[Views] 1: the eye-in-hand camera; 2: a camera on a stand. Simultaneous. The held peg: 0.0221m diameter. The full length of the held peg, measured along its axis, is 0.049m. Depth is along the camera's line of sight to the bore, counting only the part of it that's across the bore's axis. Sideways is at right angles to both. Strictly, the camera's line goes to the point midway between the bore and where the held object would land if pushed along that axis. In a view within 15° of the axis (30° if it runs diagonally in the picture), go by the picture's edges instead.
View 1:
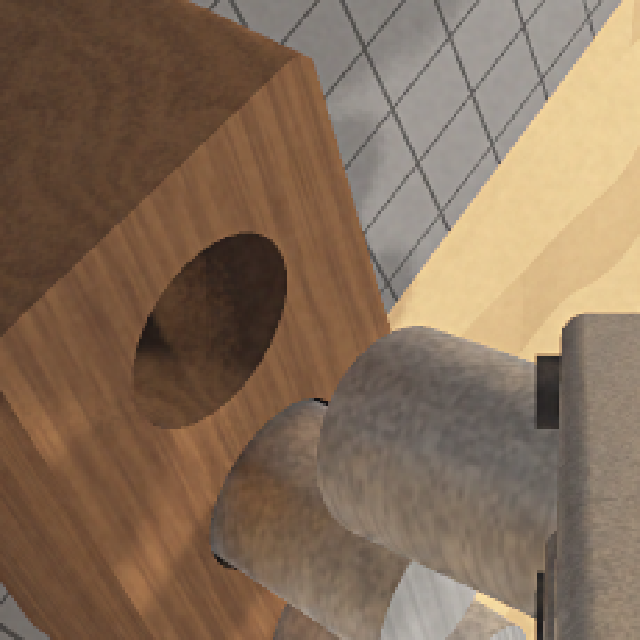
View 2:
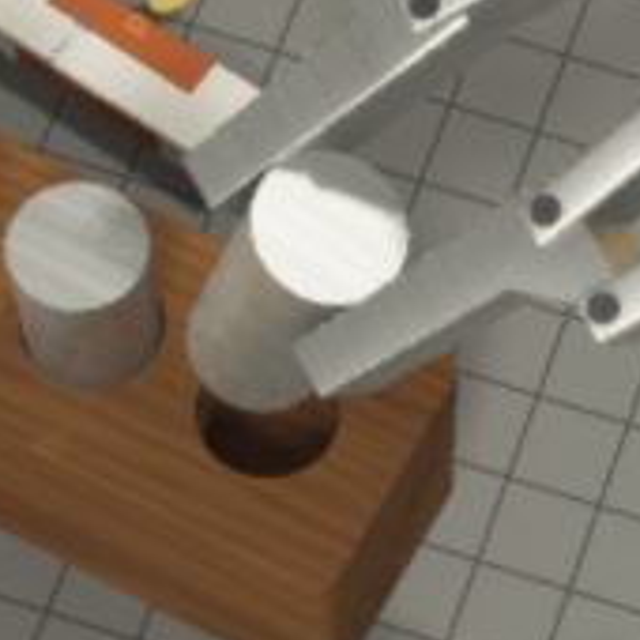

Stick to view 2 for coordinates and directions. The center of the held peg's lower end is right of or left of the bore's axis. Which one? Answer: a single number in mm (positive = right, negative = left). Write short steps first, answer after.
Tip at (257, 342), bore at (267, 412)
Gap along the axis ≈ 25.3 mm
Pushed straight in, it lands at (264, 416)
Its miss has a component of 3.7 px left
Scale that way ≈ 6.25 px/mm
Offset = 3.7 / 6.25 = 0.6 mm
So: -0.6

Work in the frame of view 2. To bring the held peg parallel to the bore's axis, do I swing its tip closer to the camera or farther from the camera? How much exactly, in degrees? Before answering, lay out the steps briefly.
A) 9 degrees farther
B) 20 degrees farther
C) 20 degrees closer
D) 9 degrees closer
Tip at (257, 342)
30 mm back along its center line: (300, 274)
If it were straight, that would be at (249, 244)
The difference has a component of 29.3 px closer to the camera
At about 6.22 px/mm, that's 29.3 / 6.22 = 4.7 mm
Its back end leans asin(4.7 / 30) = 9° that way, so its tip points farther from the camera
So: D

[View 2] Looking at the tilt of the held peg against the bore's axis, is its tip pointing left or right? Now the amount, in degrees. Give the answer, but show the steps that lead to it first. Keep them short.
Tip at (257, 342)
30 mm back along its center line: (300, 274)
If it were straight, that would be at (249, 244)
The difference has a component of 48.5 px right
At about 6.97 px/mm, that's 48.5 / 6.97 = 7.0 mm
Its back end leans asin(7.0 / 30) = 13° that way, so its tip points left
So: 13 degrees left

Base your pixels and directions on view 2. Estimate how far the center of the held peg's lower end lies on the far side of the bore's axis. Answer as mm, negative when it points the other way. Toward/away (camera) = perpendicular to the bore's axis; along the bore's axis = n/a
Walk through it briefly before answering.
View 2: tip at (257, 342), bore at (267, 412)
View 1: tip at (398, 431), bore at (213, 331)
Let g be the gap along the axis, d the offset away from view 2's camera, and s the offset to the right in view 2
s ≈ -0.6 mm
In view 2 it looks 10.6 mm out along the axis: 0.44 g + 0.9 d = 10.6
In view 1 it looks 21.3 mm out along the axis: 0.83 g + 0.11 d - 0.54 s = 21.3
Solving: g = 25.4 mm, d = -0.6 mm
So: -0.6
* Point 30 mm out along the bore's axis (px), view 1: (428, 458)
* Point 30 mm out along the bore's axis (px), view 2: (260, 323)
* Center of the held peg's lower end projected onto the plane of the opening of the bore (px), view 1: (219, 326)

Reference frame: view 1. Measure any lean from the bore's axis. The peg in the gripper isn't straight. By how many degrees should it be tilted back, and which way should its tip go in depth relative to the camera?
15°, tip toward the camera

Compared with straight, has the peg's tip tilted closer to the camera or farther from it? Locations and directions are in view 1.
Farther from the camera.
